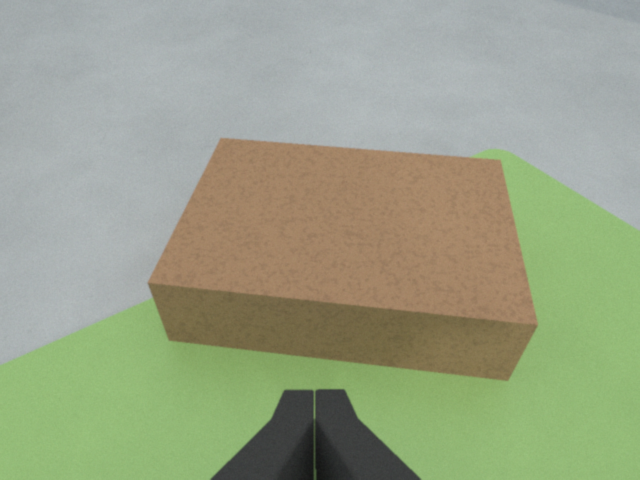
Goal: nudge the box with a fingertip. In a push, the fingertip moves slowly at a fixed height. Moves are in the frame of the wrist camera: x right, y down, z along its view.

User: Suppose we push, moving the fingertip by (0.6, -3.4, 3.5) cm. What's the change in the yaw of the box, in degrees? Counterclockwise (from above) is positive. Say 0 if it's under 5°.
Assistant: 0

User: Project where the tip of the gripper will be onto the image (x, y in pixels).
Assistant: (332, 290)

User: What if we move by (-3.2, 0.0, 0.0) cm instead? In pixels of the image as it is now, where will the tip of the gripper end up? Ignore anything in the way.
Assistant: (199, 423)

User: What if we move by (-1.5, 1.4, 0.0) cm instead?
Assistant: (261, 472)

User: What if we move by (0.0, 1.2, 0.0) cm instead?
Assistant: (314, 467)

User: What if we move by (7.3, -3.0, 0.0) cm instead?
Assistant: (575, 316)
